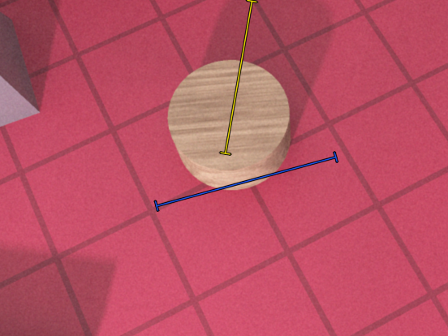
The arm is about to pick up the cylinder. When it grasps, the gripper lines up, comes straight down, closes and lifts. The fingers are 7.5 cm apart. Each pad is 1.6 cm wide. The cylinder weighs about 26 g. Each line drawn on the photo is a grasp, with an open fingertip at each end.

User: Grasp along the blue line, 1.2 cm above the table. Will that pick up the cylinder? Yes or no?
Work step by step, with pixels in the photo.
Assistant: Open fingertips: (156, 205) and (335, 157)
Way in: clear.
The fingers overlap it by 1.1 cm from their tips.
They meet a corner or a slope.
That's too steep for friction to hold.
Answer: No
